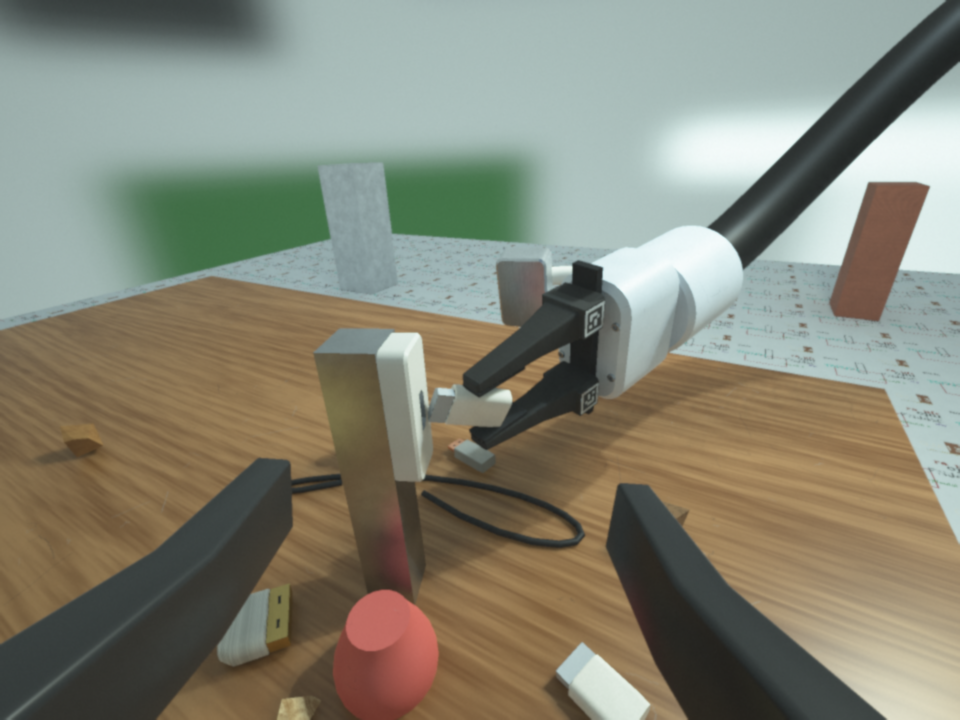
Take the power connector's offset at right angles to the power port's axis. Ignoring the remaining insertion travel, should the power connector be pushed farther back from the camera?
No.
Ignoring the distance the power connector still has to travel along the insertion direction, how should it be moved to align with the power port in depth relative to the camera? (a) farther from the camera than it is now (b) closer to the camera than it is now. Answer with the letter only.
b
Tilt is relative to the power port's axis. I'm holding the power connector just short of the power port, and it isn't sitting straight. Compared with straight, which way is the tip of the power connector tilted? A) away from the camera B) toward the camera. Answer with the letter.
B
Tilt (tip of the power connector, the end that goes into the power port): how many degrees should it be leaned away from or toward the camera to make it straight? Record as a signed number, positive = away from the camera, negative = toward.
27°
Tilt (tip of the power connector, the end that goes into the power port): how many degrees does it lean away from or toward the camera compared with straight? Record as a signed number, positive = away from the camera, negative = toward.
-27°
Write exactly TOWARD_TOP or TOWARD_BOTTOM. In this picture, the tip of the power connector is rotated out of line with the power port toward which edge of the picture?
TOWARD_TOP
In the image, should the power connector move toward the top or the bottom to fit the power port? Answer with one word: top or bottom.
bottom
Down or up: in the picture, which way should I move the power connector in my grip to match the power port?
down
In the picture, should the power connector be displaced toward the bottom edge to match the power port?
Yes
